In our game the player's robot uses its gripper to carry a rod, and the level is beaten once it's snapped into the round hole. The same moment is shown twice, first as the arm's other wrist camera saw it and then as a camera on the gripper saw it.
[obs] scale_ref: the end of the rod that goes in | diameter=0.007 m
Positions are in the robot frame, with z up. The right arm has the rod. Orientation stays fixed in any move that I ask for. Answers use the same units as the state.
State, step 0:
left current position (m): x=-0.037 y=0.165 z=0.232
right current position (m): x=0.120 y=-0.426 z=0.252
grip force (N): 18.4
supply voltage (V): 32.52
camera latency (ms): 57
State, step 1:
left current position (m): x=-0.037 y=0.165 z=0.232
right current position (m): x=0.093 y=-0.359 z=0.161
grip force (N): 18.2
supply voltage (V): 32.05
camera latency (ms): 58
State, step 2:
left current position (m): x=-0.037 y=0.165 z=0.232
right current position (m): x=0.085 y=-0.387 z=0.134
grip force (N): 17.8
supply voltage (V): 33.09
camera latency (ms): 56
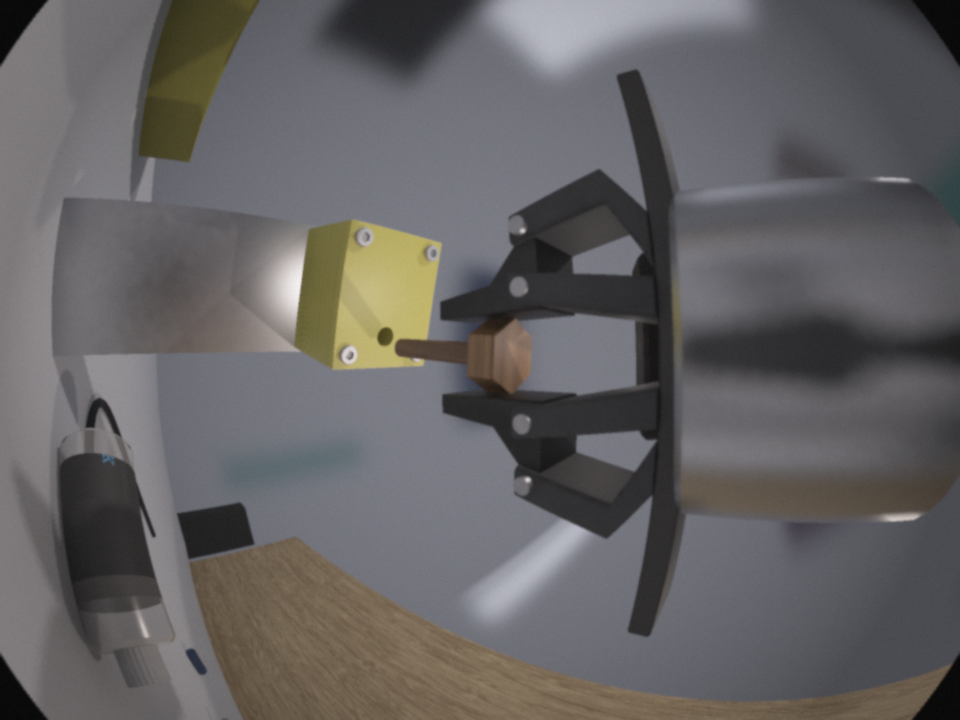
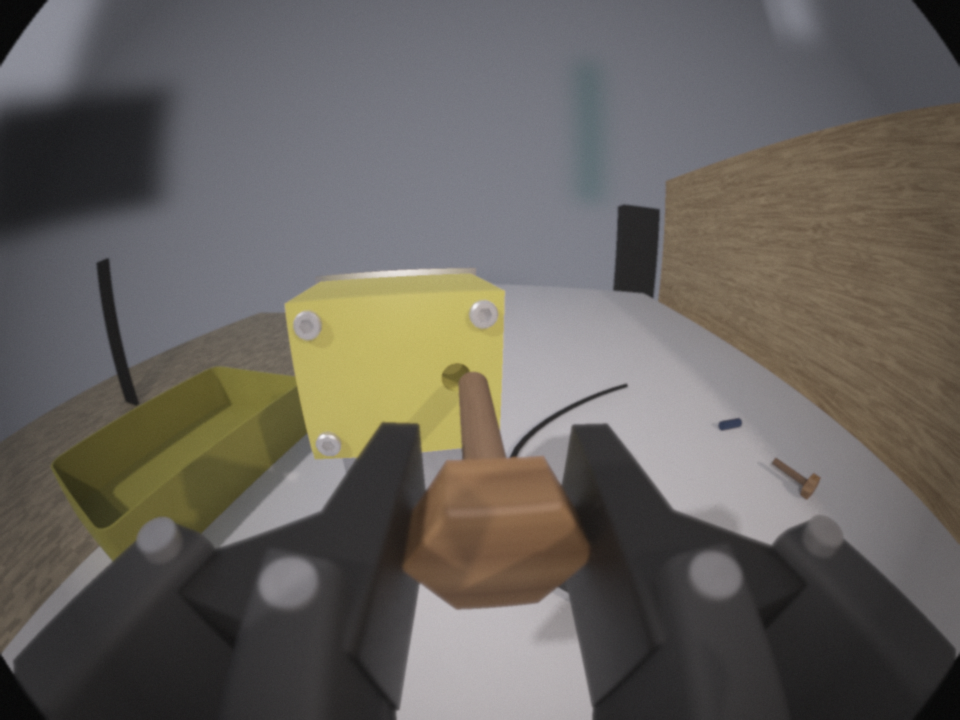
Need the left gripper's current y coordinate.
0.165 m
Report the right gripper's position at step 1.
x=0.093 y=-0.359 z=0.161
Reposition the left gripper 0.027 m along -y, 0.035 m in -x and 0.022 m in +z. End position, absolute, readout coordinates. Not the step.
x=-0.072 y=0.138 z=0.254
